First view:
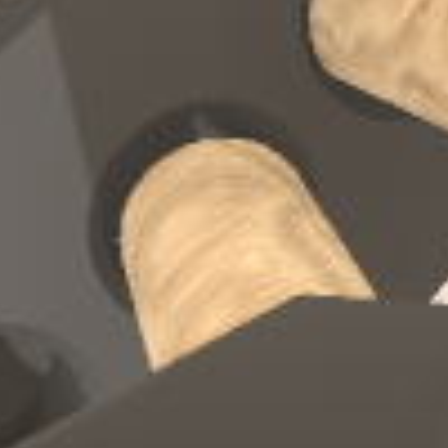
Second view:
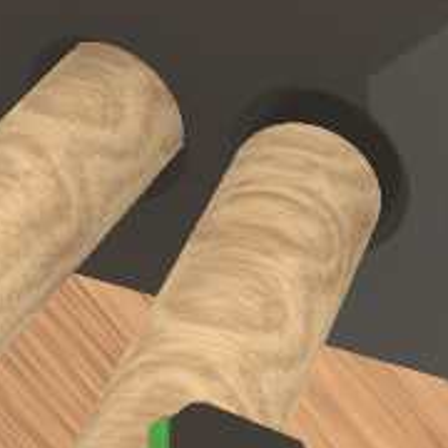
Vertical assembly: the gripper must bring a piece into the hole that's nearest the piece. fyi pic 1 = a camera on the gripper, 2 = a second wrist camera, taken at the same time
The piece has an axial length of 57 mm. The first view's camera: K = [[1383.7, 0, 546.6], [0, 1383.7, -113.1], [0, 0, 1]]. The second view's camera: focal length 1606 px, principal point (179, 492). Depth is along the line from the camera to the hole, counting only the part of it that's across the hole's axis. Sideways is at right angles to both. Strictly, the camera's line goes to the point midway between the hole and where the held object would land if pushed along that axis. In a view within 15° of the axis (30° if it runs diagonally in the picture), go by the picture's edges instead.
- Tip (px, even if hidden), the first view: (214, 223)
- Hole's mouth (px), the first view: (207, 216)
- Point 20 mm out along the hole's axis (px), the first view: (287, 293)
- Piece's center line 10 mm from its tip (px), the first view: (239, 277)
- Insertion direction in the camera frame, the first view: [-0.47, -0.04, 0.88]
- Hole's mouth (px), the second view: (317, 173)
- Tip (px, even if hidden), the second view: (307, 186)
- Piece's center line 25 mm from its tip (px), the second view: (222, 359)
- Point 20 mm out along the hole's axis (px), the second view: (219, 302)
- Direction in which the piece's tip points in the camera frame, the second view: [0.32, -0.67, 0.67]
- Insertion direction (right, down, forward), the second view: [0.45, -0.66, 0.60]
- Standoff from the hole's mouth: 2 mm
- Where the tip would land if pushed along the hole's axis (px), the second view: (317, 173)
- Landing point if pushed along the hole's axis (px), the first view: (207, 216)

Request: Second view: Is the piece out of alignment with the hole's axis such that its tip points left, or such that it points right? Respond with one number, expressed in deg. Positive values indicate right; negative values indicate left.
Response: -6

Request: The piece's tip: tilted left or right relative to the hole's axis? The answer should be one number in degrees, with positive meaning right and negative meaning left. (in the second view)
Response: -6

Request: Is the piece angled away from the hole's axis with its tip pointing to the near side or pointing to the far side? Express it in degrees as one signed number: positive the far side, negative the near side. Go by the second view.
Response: 5

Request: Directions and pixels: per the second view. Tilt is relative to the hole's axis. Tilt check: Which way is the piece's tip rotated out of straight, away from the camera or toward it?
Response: The tip is rotated 5° away from the camera.

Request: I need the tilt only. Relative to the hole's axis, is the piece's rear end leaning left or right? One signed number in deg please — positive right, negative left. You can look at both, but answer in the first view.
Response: -5

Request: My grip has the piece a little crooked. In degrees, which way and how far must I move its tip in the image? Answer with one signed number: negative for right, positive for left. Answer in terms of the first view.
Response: 5°
